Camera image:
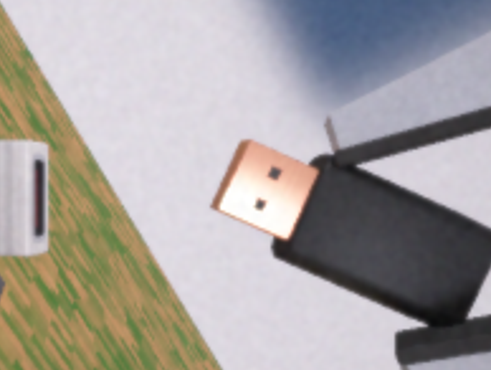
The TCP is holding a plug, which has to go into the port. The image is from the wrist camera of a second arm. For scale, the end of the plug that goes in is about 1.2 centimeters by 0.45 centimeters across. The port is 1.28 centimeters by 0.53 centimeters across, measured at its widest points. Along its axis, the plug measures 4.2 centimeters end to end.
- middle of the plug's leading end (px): (229,173)
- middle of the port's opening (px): (38,198)
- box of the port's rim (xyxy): [33, 159, 43, 237]
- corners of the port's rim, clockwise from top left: (33,159), (43,160), (43,235), (33,237)
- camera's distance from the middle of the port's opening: 13.1 cm
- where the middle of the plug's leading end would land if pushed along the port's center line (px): (45,175)
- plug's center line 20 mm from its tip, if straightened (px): (371,172)

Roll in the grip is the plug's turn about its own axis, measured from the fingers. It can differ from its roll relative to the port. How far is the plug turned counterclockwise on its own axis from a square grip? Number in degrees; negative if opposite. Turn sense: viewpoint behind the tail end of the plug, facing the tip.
12.2

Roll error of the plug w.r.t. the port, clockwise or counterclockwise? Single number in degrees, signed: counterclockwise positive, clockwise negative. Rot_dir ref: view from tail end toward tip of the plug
-1.9

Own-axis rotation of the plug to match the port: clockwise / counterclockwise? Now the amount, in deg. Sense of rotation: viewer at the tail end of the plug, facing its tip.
1.9 deg counterclockwise

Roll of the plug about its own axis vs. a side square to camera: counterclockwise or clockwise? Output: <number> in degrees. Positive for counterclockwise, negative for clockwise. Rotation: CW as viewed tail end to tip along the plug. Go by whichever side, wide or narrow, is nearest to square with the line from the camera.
-6.4

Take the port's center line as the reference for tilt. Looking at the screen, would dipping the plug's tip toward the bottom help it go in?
Yes

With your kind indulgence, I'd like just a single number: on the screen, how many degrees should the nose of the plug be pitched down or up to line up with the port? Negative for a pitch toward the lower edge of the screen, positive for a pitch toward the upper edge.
-24.2°

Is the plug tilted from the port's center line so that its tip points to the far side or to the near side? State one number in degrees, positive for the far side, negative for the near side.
-23.5

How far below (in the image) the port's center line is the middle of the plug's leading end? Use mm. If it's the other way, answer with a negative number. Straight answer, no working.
-4

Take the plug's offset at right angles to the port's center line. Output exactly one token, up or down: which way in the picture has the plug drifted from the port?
up
